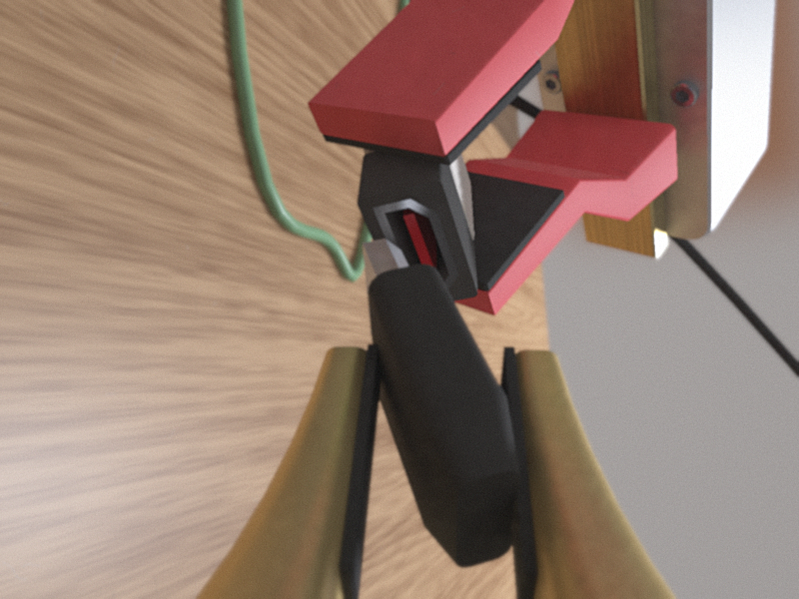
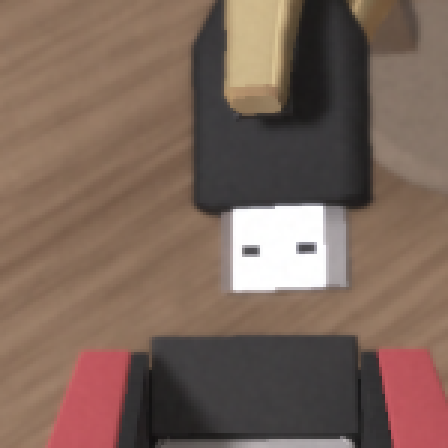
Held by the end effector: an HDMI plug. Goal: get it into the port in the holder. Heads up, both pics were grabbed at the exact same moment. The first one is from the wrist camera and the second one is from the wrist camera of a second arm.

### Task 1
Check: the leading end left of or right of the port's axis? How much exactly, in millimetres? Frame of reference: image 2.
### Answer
3 mm right

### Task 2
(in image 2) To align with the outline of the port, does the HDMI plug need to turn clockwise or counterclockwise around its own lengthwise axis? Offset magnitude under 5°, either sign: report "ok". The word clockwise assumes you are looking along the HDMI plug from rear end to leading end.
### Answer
Counterclockwise

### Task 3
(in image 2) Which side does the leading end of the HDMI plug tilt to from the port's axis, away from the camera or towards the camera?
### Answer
Away

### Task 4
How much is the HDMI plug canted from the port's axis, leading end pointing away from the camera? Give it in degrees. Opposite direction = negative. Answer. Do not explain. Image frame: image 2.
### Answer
18.7

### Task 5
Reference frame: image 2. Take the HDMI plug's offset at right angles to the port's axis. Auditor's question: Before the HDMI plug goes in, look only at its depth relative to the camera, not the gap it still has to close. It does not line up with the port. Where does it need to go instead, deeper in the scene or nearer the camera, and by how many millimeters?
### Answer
Nearer the camera, 4 mm

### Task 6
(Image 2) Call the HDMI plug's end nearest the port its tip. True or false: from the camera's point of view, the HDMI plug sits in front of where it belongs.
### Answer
False
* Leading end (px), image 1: (384, 285)
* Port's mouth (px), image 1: (420, 251)
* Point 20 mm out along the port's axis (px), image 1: (418, 368)
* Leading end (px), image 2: (284, 291)
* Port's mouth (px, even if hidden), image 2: (255, 356)
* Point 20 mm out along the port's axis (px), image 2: (254, 184)
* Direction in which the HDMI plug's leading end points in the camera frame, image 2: [0.01, 0.98, -0.19]
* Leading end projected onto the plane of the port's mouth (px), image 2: (285, 368)
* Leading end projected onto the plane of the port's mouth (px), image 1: (387, 238)
